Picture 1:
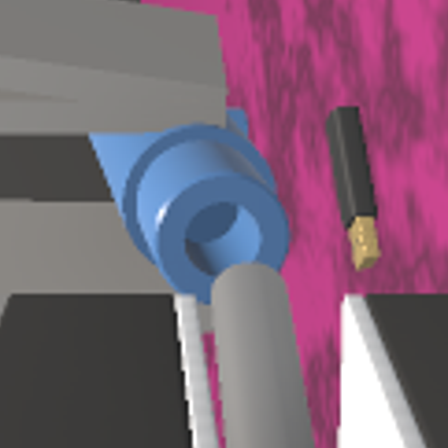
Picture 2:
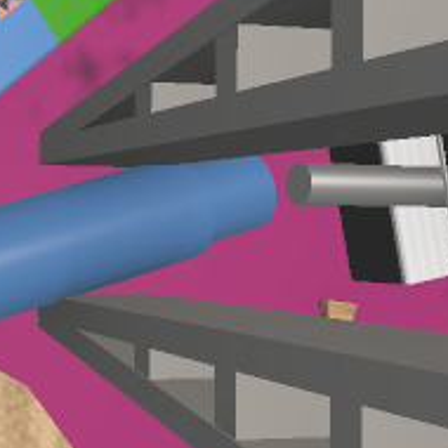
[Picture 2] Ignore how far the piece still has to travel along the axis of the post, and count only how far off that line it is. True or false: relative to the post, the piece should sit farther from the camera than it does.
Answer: True

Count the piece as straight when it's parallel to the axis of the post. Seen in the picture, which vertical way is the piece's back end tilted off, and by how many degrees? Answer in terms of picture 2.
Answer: Down, 15°

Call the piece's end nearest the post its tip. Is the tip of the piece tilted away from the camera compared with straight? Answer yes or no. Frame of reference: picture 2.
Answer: yes
